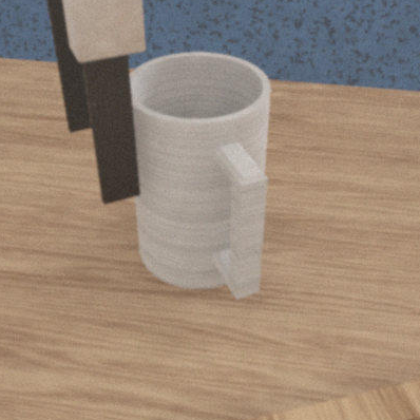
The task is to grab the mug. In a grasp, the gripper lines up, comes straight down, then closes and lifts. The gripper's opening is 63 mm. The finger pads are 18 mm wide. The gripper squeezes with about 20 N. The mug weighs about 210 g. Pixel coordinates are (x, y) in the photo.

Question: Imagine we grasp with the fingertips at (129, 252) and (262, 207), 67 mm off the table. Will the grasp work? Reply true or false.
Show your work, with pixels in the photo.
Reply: Way in: clear.
The fingers overlap it by 25 mm from their tips.
Width at the pads: 18 mm
Once gripped, the pads press on it head-on.
Weight: about 210 g
Center of mass: (203, 188), 49 mm horizontally from the middle of where it's gripped
The pads can hold that.
Answer: true
